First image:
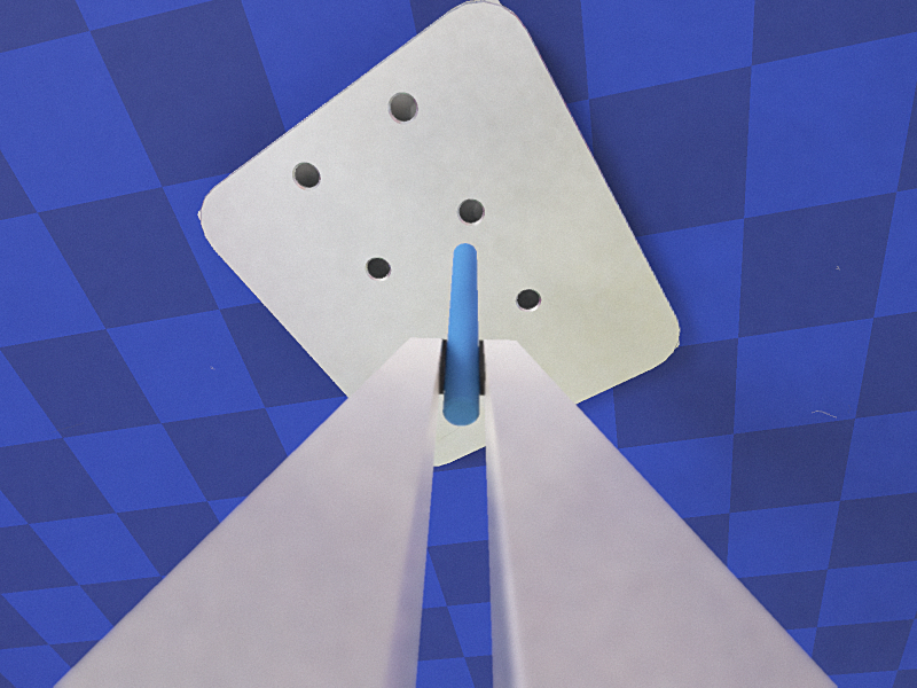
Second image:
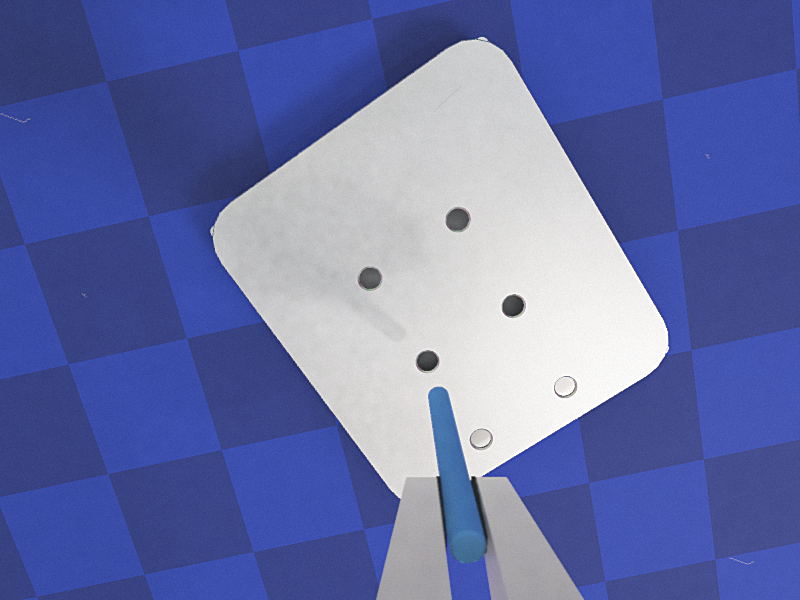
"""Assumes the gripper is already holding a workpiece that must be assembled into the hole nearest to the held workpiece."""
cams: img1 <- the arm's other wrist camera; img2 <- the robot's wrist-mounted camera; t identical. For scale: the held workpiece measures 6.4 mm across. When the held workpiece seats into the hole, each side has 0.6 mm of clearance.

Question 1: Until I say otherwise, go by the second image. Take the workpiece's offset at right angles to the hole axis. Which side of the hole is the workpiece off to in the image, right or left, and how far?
Right, 1 mm
